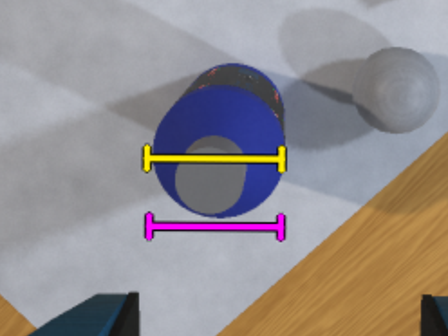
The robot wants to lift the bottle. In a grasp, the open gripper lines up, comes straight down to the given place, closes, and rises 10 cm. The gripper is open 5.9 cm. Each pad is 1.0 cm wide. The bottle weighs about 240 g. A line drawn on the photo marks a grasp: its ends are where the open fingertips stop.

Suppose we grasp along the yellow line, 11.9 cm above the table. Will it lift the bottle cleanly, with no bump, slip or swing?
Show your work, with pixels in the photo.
Open fingertips: [146, 158] and [281, 159]
Way in: clear.
The fingers overlap it by 2.3 cm from their tips.
Width at the pads: 2.8 cm
Once gripped, the pads press on it head-on.
Weight: about 240 g
Center of mass: [225, 135], 0.3 cm horizontally from the middle of where it's gripped
The pads can hold that.
Answer: Yes
